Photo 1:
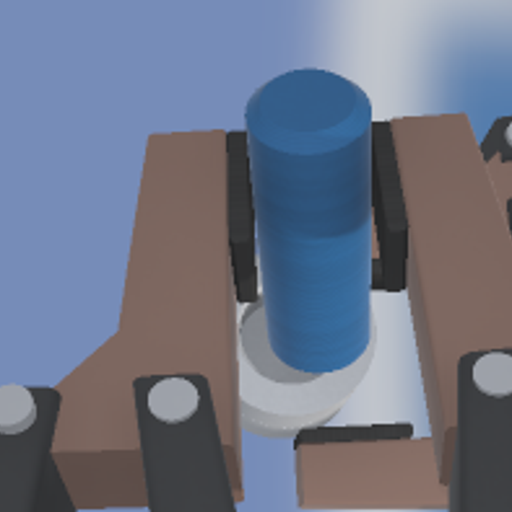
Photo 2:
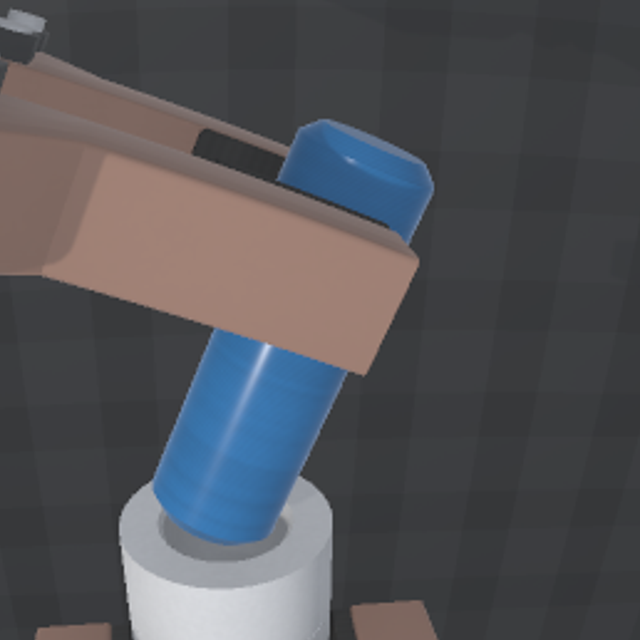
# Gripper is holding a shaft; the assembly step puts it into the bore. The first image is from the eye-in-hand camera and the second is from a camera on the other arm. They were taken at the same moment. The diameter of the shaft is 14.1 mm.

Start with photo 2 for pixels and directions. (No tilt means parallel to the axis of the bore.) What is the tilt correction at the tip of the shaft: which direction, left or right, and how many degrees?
Right, 24°
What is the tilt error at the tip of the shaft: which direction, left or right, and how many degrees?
Left, 24°
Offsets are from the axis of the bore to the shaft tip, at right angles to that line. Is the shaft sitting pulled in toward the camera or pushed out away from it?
Pulled in toward the camera, 4 mm.
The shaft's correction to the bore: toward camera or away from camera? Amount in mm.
Away from camera, 4 mm.
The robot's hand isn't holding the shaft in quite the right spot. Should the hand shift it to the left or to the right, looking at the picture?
It should shift it to the right.
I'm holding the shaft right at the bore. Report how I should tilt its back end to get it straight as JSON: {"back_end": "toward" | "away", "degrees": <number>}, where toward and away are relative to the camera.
{"back_end": "toward", "degrees": 7}
